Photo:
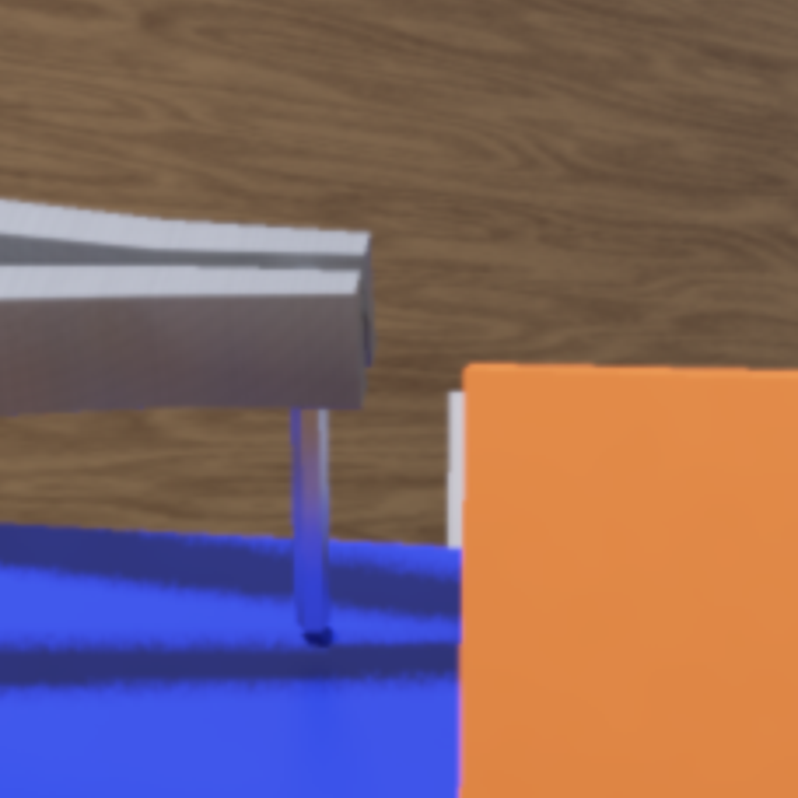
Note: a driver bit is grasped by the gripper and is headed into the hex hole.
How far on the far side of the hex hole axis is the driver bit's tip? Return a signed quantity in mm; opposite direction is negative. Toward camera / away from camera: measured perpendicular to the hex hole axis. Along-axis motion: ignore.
-3.2

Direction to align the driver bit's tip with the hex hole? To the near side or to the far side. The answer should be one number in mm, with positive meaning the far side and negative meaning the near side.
3.2

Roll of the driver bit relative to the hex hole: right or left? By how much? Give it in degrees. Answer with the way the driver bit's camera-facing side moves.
Hard to tell from this view: probably between 12° left and 28° right. I'd look again from closer, or from another side.

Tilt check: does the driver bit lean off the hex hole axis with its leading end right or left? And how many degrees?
left, 3°

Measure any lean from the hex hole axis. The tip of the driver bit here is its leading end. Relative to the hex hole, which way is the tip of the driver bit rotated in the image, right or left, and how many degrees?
Left, 3 degrees
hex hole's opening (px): [320, 636]
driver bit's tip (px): [312, 623]
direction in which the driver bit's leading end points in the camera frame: [0.09, 0.91, 0.41]
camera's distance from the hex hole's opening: 37.1 cm
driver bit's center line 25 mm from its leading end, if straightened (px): [298, 446]
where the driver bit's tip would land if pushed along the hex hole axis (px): [314, 652]
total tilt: 3°
